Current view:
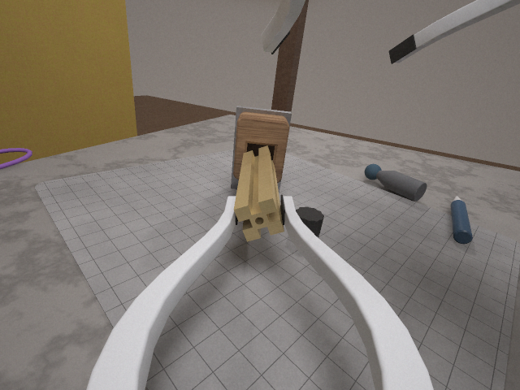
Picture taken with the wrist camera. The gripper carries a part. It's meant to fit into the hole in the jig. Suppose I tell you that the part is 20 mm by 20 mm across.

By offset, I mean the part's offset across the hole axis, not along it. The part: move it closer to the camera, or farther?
Closer

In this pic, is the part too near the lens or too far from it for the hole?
Too far

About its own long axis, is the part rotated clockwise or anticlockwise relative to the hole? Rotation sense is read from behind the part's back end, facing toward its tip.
anticlockwise

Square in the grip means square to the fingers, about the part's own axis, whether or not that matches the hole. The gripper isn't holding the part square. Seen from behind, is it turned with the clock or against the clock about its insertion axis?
It's turned against the clock.

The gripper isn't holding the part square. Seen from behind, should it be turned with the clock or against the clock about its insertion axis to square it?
It should be turned with the clock.
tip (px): [259, 160]
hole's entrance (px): [259, 158]
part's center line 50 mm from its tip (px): [259, 186]
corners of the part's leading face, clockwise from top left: [243, 153], [267, 145], [275, 168], [251, 175]
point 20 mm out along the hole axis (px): [259, 167]
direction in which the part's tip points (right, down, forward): [0.00, -0.44, 0.90]

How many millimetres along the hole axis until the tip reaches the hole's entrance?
Unclear from this far: about 0 to 6 mm. A closer look would help.
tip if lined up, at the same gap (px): [259, 158]
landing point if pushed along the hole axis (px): [259, 160]
